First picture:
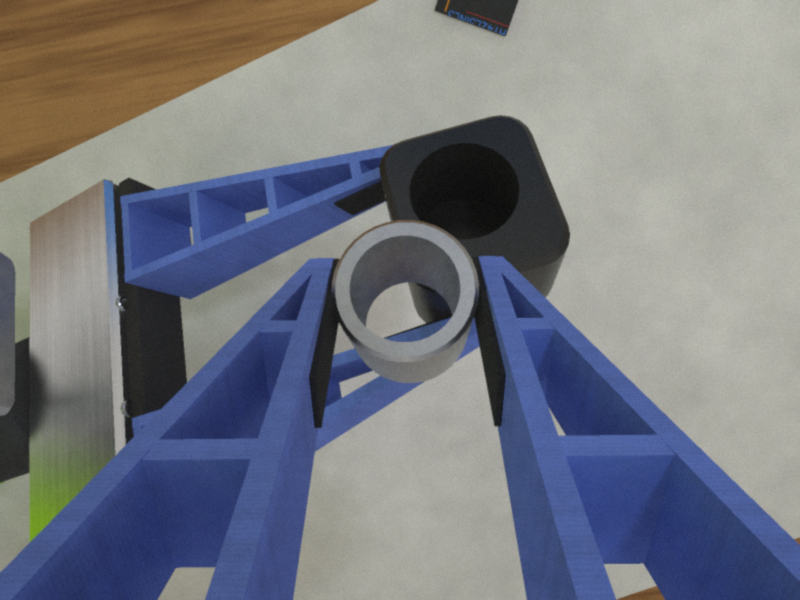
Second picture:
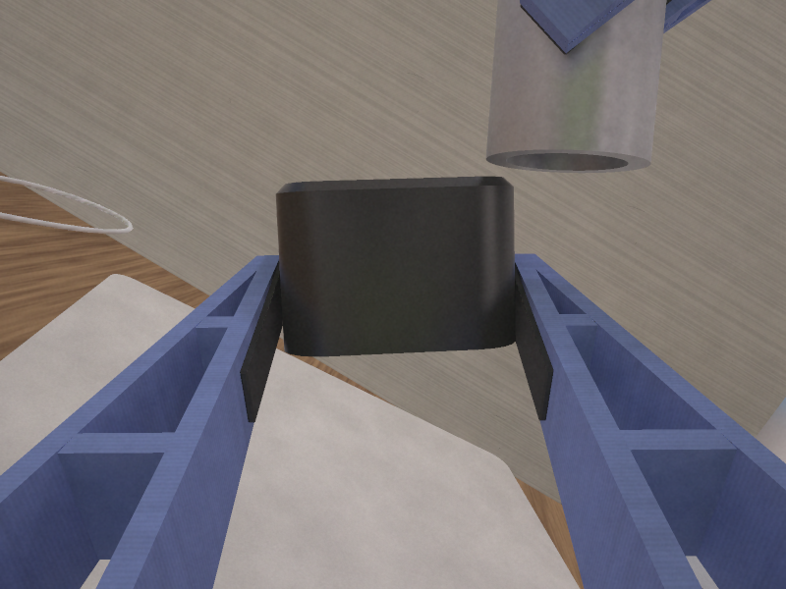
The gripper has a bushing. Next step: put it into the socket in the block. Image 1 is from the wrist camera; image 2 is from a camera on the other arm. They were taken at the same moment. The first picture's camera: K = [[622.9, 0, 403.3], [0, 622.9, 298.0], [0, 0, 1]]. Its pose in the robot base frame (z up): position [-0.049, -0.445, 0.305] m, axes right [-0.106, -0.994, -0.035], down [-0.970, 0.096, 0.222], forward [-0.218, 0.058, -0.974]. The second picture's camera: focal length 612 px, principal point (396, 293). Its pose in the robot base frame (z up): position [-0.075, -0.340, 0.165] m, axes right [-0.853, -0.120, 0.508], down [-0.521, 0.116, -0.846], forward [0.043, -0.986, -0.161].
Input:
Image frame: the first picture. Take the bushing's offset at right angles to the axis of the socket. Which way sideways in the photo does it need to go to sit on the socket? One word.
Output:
right
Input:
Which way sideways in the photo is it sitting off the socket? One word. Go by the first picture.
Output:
left
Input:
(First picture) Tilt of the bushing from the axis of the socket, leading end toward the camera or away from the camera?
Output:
away
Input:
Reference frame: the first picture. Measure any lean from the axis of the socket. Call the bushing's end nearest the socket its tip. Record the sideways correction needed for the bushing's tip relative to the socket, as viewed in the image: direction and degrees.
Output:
Right, 2°
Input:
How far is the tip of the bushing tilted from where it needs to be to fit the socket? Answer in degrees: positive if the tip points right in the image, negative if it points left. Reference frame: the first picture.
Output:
-2°
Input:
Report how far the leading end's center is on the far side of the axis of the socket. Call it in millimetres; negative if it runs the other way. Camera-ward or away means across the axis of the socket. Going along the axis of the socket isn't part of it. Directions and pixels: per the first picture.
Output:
-31.1
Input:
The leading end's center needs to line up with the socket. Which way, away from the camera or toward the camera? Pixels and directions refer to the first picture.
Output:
away
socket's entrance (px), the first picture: (463, 189)
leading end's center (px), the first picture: (409, 324)
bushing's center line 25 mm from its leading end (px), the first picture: (405, 293)
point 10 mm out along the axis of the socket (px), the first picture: (464, 166)
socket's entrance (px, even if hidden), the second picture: (380, 185)
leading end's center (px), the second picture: (565, 162)
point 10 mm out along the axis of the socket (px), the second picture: (378, 129)
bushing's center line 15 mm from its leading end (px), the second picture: (574, 62)
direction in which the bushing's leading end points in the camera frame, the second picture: [-0.06, 0.99, 0.08]
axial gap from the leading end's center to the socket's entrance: 1.4 mm
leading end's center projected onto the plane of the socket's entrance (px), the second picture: (565, 171)
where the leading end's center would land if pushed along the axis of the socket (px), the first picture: (410, 326)
